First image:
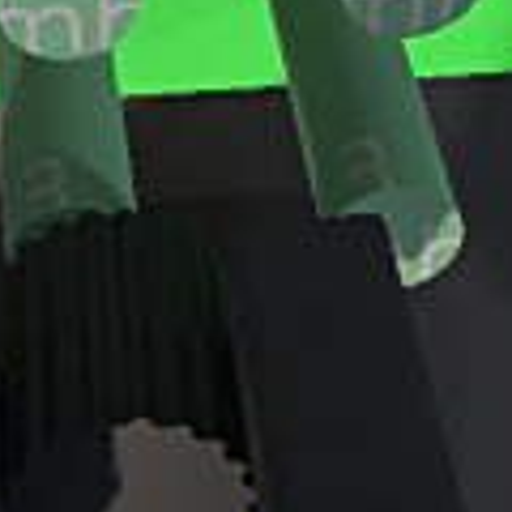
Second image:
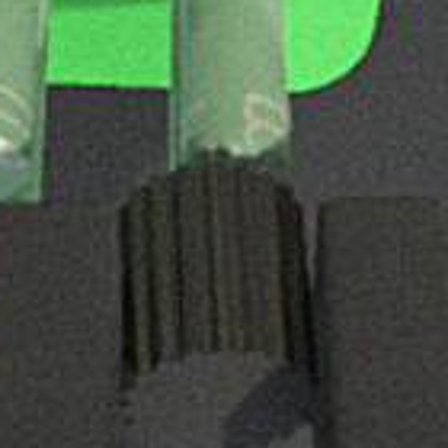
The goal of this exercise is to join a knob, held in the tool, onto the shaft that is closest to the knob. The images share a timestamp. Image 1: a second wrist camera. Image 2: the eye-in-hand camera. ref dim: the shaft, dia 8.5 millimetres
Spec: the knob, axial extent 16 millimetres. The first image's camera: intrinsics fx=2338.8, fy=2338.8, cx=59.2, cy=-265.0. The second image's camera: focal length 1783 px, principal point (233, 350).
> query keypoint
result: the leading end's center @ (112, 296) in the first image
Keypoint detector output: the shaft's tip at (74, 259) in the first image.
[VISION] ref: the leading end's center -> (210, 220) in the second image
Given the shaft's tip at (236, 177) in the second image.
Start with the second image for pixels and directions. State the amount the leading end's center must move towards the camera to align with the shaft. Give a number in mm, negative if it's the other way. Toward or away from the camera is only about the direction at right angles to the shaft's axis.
0.3
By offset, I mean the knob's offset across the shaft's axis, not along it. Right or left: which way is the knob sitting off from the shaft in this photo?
left
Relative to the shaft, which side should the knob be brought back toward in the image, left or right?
Right
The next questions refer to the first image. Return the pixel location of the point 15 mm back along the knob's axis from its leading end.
(126, 492)
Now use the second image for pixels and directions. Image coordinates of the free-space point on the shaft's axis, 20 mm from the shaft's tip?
(240, 401)
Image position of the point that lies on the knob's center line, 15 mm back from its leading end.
(220, 389)
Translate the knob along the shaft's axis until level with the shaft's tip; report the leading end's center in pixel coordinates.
(209, 180)
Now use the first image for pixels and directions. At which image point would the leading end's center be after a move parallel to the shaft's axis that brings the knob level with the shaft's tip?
(106, 251)
